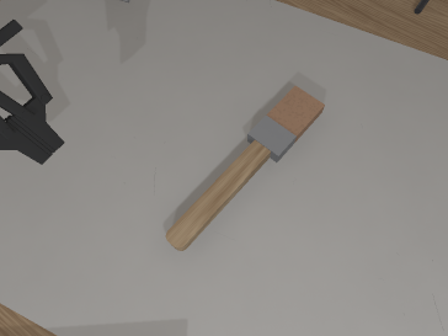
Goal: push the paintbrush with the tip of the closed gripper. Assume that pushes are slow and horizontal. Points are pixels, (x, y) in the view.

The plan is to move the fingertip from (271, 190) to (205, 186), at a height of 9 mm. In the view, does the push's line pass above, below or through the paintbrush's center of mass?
Below it

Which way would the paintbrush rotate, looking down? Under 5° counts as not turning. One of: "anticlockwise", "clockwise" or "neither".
clockwise
